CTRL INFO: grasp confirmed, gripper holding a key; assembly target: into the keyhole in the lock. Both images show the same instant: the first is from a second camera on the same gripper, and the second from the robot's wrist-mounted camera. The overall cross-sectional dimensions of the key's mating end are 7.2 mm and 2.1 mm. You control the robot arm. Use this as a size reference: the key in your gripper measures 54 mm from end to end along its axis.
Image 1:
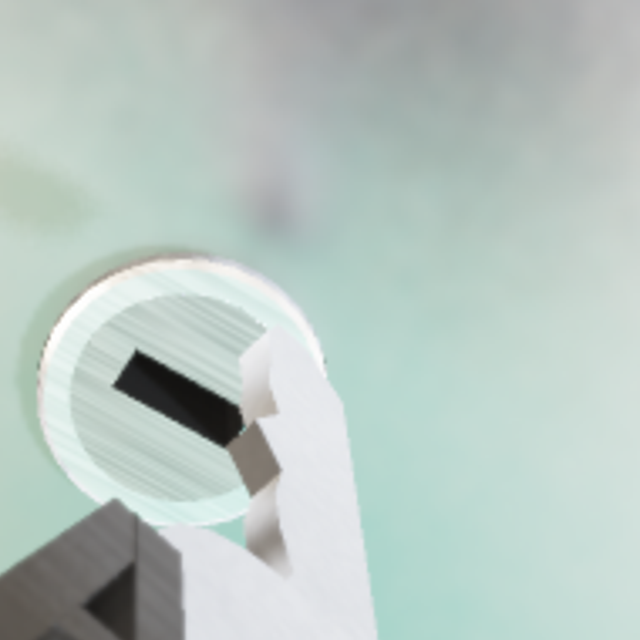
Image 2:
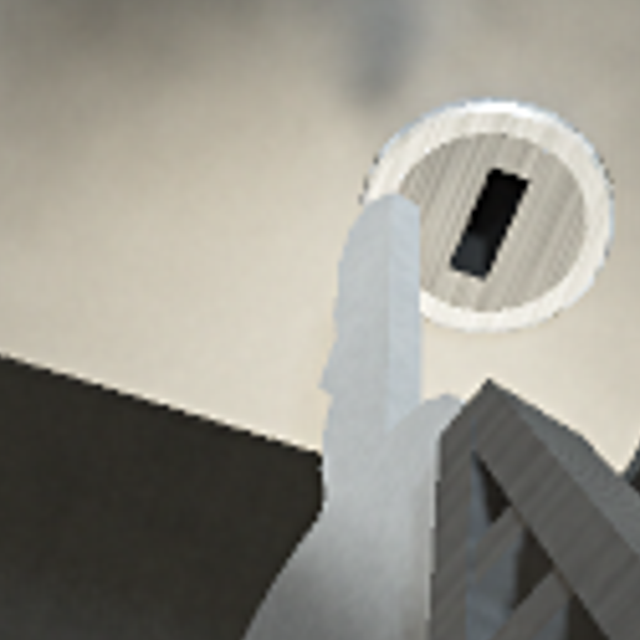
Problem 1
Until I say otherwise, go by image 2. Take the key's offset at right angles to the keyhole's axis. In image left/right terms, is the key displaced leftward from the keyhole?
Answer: Yes
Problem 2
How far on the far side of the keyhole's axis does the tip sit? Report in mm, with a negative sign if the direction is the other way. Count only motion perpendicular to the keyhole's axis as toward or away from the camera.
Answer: -4.1
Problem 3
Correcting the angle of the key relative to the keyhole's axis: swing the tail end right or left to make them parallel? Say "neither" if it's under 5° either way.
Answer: neither
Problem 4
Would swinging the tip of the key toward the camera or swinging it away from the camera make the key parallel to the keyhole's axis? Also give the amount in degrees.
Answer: 0°
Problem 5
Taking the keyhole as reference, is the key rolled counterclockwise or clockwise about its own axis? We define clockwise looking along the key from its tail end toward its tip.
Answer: Clockwise
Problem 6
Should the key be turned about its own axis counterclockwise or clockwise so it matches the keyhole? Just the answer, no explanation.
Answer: Counterclockwise
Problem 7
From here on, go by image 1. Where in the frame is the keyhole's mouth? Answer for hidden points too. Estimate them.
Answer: (182, 400)
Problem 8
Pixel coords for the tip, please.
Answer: (279, 349)
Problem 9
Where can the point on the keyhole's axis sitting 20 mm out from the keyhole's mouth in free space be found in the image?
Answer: (184, 558)
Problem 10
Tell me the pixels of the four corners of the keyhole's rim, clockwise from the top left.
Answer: (135, 348), (253, 413), (227, 450), (111, 386)
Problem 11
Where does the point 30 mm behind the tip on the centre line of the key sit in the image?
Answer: (306, 616)
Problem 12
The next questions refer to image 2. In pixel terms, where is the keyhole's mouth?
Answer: (488, 224)
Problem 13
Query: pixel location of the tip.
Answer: (373, 223)
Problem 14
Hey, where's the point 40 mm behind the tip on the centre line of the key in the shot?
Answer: (359, 603)
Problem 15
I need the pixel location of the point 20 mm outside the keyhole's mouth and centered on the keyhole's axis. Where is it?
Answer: (499, 370)
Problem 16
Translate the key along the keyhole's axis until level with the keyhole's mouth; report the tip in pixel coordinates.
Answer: (375, 170)
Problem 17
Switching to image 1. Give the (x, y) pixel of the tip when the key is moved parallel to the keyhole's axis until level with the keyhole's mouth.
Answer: (273, 293)
